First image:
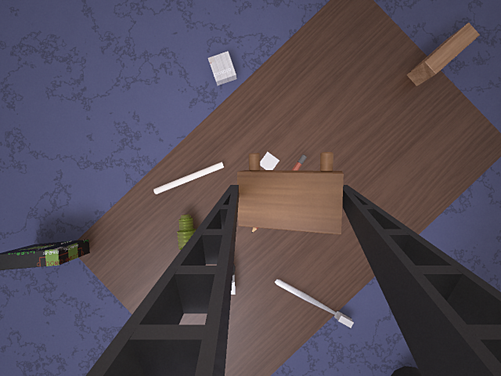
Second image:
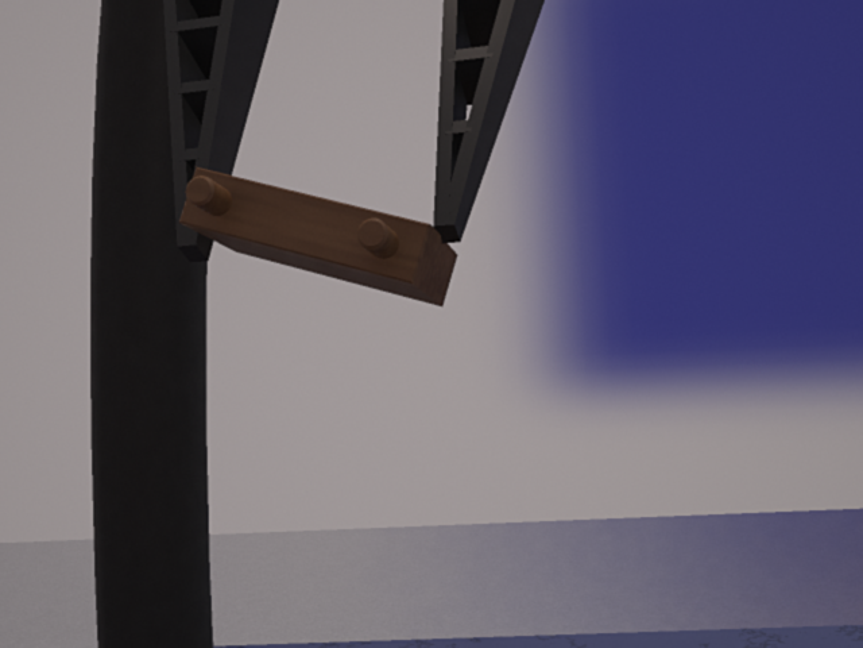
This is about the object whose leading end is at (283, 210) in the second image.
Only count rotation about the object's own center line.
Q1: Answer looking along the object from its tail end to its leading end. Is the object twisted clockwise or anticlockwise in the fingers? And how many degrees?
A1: Anticlockwise, 18°
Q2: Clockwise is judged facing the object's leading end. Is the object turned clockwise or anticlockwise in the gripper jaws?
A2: Clockwise
